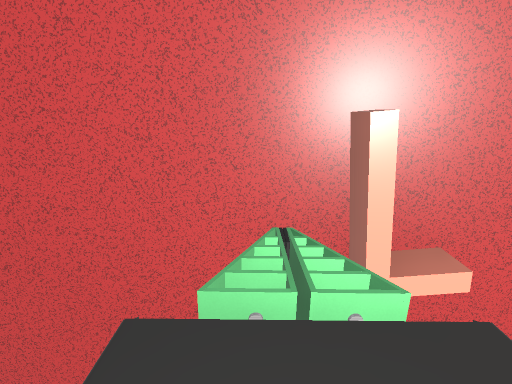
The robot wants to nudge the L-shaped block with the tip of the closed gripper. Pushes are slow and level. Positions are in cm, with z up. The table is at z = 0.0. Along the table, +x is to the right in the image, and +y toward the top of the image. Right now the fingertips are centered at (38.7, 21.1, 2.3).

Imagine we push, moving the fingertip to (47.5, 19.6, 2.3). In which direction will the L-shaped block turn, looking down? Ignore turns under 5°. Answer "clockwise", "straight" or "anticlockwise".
anticlockwise
